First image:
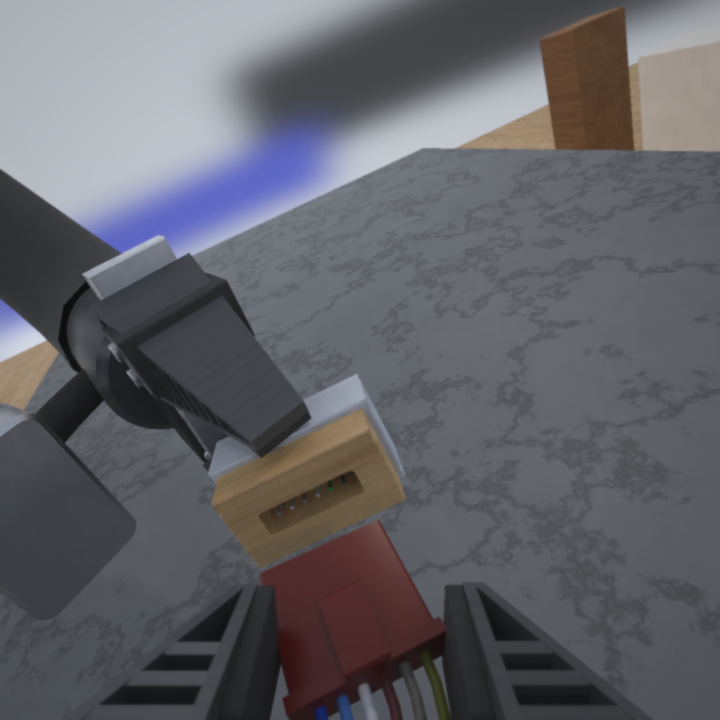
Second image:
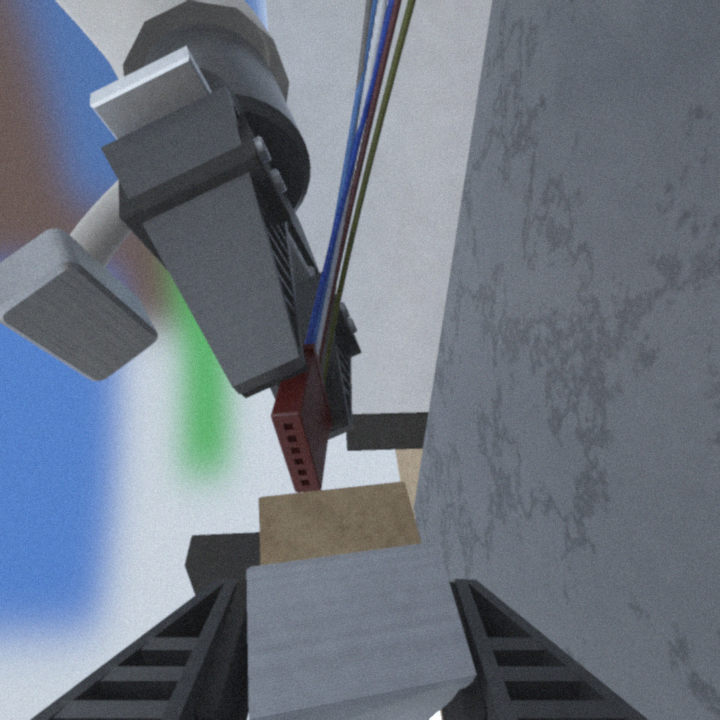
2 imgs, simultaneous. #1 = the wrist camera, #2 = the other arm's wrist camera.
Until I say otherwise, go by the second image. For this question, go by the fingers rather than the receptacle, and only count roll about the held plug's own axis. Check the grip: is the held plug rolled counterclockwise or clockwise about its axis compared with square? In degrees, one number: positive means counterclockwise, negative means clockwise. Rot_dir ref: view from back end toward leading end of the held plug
+8.8

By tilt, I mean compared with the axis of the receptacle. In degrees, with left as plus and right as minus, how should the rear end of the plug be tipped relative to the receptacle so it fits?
+12.5°

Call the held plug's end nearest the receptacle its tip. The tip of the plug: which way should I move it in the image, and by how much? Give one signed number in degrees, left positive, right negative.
-12.5°

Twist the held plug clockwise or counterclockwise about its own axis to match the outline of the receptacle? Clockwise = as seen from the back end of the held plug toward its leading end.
Counterclockwise

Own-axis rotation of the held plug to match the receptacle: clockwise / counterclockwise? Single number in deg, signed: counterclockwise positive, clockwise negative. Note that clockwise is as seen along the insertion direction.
+12.6

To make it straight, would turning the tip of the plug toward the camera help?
No

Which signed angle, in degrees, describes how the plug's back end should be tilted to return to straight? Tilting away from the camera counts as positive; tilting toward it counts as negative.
-10.6°

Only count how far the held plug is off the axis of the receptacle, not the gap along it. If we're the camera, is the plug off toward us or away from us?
away from us

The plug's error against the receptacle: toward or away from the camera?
Away
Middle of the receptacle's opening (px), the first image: (311, 503)
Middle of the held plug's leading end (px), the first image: (323, 554)
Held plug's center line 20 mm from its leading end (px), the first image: (370, 673)
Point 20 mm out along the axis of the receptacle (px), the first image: (316, 578)
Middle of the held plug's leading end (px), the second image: (297, 456)
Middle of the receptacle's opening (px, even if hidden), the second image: (327, 544)
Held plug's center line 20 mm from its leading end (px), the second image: (310, 389)
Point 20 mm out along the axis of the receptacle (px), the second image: (313, 440)
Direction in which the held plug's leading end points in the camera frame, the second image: [-0.04, 0.59, -0.81]
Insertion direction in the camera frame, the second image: [0.18, 0.71, -0.68]
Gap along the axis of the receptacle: 18.9 mm
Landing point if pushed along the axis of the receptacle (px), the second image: (307, 555)
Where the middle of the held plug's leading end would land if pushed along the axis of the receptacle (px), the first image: (317, 486)
